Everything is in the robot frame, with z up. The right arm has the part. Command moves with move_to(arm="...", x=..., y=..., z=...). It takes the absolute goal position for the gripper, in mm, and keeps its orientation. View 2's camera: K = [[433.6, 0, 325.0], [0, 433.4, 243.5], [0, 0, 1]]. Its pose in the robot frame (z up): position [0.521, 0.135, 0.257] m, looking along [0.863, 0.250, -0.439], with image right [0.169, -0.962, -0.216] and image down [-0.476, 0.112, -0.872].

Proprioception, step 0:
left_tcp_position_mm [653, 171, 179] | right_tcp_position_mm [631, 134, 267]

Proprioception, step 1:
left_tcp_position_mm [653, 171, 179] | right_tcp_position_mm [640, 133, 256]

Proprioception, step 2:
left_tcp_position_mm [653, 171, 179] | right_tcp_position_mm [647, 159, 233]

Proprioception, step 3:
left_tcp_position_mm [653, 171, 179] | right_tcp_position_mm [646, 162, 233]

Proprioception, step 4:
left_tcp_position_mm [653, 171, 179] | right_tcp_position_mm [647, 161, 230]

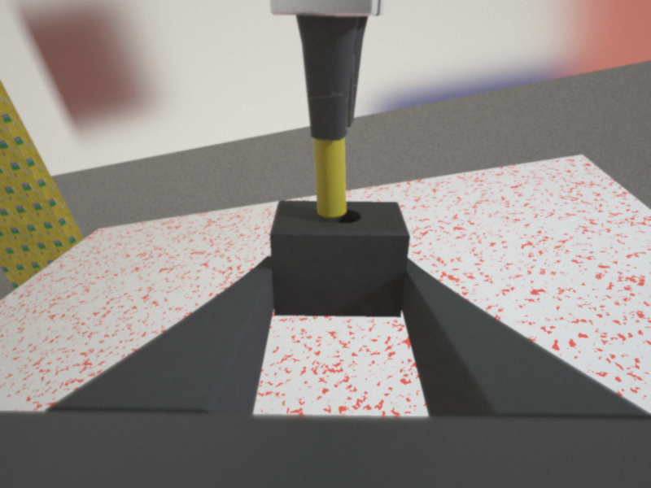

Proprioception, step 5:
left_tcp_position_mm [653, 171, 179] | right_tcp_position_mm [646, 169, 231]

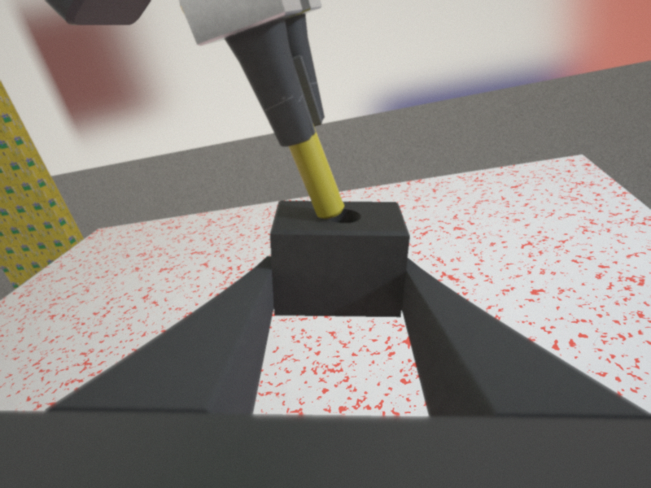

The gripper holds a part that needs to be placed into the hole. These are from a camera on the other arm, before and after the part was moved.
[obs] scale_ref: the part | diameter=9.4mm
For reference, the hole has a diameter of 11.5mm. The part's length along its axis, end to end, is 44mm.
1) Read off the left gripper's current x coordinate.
653
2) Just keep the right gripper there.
move_to(arm="right", x=646, y=169, z=231)
